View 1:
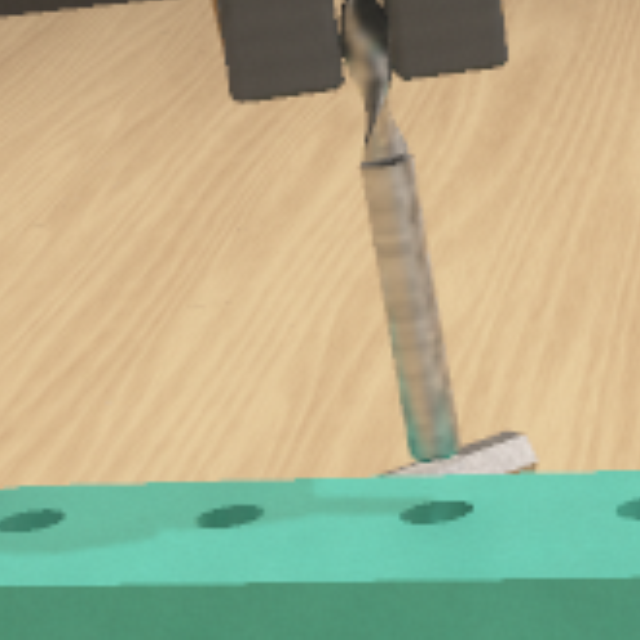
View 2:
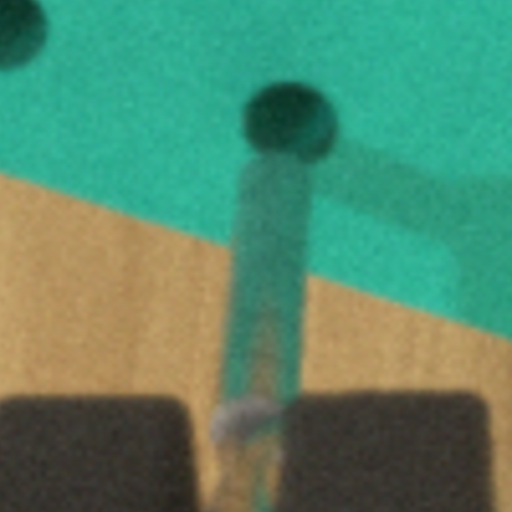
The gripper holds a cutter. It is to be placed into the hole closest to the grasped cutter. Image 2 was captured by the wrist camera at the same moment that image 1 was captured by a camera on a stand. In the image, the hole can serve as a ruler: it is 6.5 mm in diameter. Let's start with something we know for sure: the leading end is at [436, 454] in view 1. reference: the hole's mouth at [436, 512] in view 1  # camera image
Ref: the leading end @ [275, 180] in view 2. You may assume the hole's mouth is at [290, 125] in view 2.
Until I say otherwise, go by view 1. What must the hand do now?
Move the cutter 1 mm left and 1 mm closer to the camera. Then guide it straight in.
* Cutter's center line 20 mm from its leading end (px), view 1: [399, 235]
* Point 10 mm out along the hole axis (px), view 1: [421, 401]
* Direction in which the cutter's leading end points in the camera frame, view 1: [0.16, 0.98, 0.08]
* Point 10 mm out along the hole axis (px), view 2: [279, 202]
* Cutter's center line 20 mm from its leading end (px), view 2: [260, 359]
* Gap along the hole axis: 5 mm
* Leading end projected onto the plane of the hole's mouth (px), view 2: [281, 144]
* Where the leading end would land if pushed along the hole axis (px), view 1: [443, 506]
